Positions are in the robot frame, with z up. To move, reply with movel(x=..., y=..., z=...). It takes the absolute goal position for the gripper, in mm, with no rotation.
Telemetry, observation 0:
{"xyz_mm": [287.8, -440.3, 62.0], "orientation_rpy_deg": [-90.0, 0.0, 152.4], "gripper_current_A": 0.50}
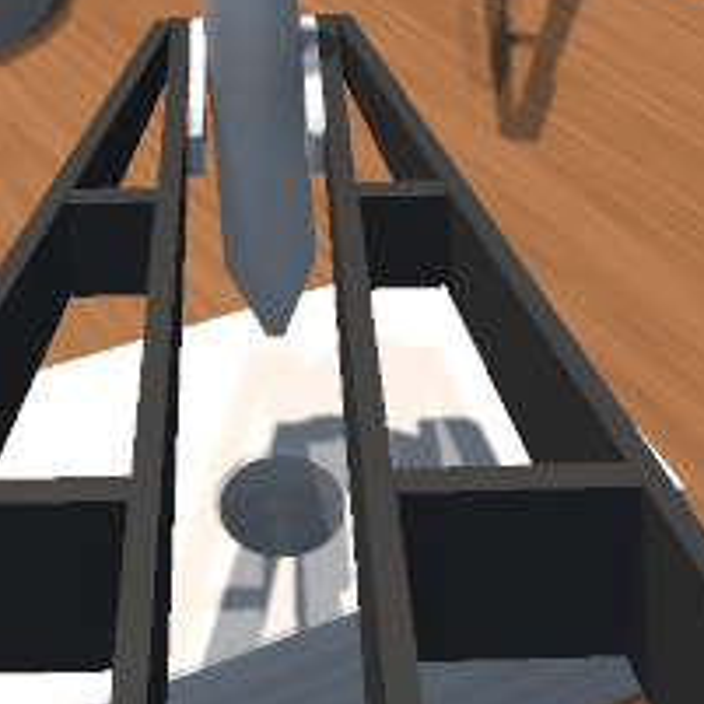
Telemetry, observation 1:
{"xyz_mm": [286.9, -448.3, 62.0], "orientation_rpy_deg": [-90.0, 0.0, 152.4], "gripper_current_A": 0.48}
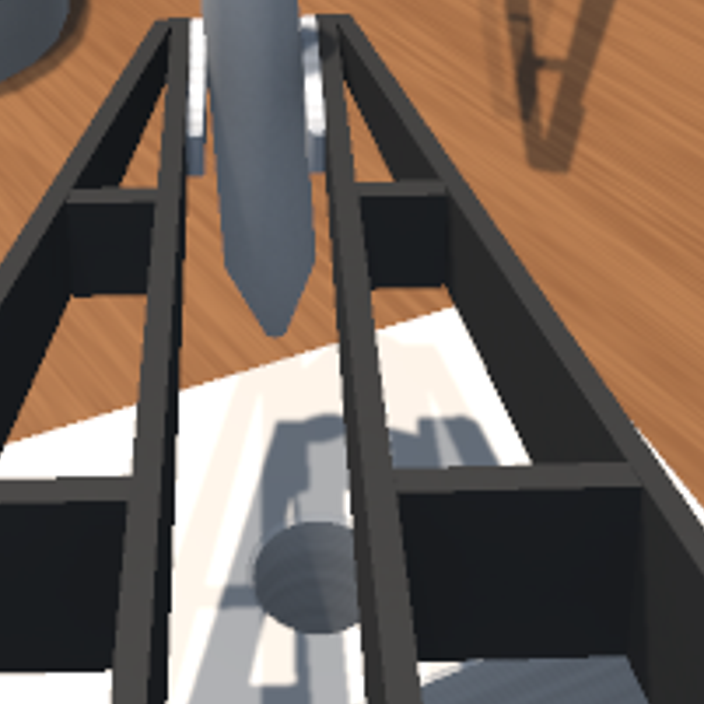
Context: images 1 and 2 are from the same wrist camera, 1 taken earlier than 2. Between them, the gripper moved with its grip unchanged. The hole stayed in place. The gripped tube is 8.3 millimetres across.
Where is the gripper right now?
[286.9, -448.3, 62.0]
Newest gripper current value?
0.48 A
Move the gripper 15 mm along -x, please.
movel(x=271.9, y=-448.3, z=62.0)
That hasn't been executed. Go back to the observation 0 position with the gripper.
movel(x=287.8, y=-440.3, z=62.0)
